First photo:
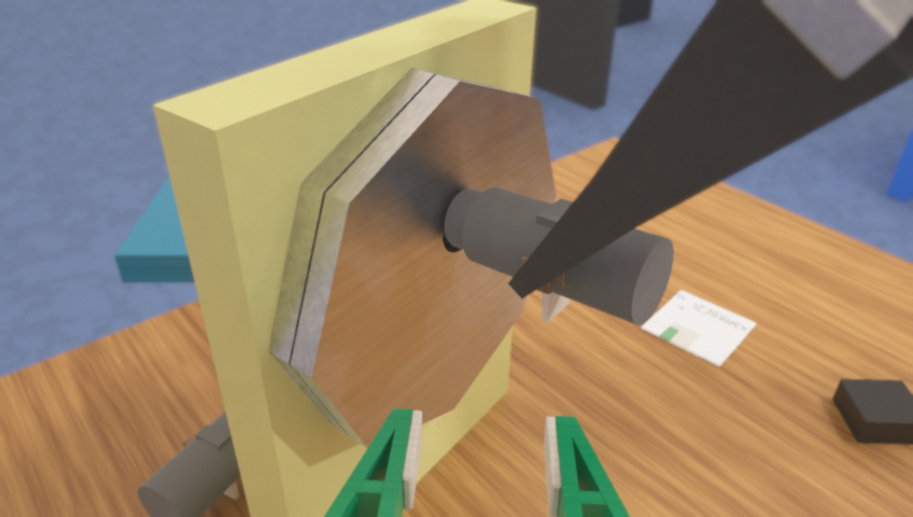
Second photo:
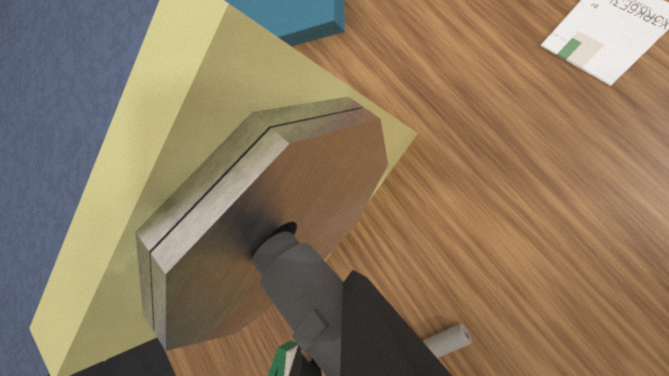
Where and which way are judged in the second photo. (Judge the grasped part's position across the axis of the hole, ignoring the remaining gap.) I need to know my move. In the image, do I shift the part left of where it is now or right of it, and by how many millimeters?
Right of it, 3 mm
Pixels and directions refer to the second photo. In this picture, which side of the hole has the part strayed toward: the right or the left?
It has strayed toward the left.
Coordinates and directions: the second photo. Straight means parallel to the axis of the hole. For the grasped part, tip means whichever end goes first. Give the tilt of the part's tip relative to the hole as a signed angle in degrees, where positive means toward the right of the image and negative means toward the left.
+3°
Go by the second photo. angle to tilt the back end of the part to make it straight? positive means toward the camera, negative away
-3°
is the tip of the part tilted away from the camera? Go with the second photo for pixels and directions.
yes
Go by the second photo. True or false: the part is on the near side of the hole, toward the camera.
True
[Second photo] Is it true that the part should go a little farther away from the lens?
Yes
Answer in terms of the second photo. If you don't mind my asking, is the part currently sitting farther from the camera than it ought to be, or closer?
closer
